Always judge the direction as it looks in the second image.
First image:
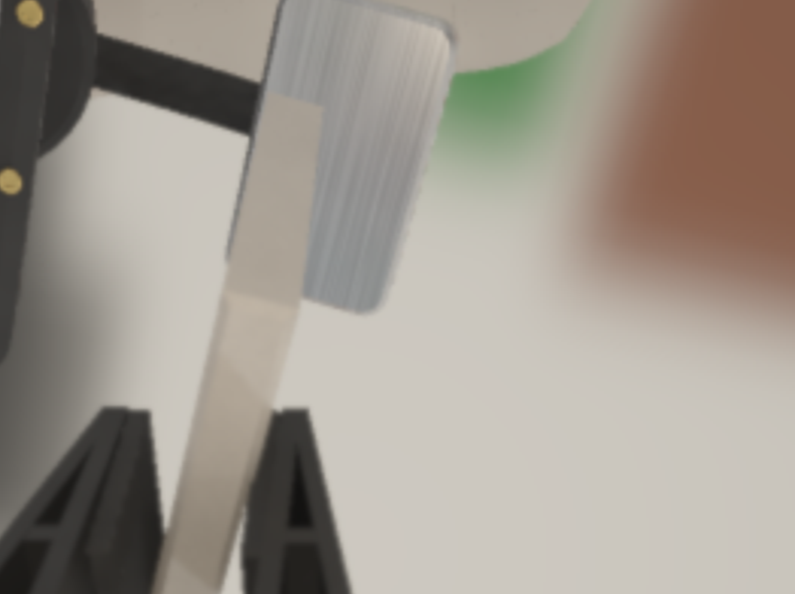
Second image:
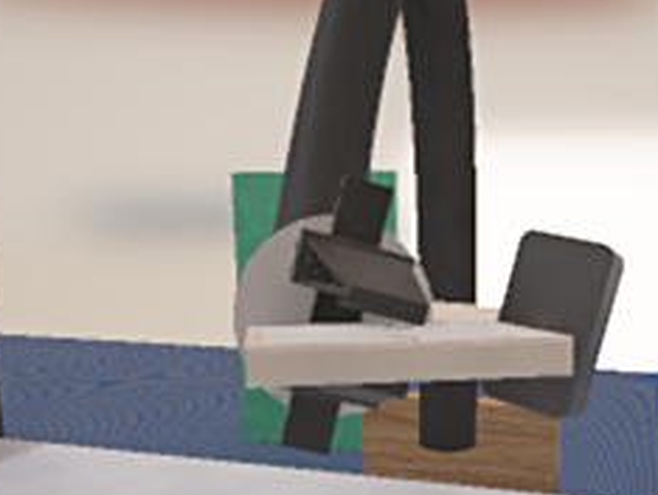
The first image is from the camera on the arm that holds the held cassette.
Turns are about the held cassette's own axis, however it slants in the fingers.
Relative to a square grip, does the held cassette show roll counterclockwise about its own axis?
Yes
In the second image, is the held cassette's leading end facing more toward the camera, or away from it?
Toward
